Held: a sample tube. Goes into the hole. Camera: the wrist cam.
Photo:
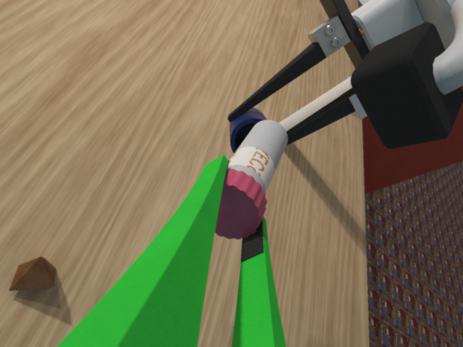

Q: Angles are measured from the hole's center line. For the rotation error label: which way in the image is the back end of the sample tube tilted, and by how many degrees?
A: Left, 20°

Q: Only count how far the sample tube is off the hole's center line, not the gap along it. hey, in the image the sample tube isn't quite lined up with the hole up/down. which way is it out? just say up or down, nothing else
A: up

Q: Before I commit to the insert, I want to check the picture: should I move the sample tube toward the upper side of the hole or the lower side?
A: Move it toward the lower side in the picture.

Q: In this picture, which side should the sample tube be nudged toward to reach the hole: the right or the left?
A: It should be nudged toward the left.

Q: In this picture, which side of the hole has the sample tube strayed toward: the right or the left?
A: It has strayed toward the right.

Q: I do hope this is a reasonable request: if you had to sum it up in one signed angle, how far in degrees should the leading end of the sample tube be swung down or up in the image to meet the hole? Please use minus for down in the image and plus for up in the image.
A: -11°

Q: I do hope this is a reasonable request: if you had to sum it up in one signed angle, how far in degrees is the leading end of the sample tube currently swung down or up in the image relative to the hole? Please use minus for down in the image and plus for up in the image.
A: +11°
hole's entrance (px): x=253, y=141
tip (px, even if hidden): x=269, y=137
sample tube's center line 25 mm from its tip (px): x=258, y=156
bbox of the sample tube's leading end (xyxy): [252, 121, 286, 152]
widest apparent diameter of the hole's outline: 37 px
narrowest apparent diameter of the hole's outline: 36 px
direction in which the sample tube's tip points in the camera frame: [0.33, -0.50, 0.80]

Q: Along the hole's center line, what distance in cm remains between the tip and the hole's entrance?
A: Hard to tell when looking along the axis: about 0.00 to 1.40 cm. A side view would help.
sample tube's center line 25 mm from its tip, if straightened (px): x=275, y=148
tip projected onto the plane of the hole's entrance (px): x=266, y=132
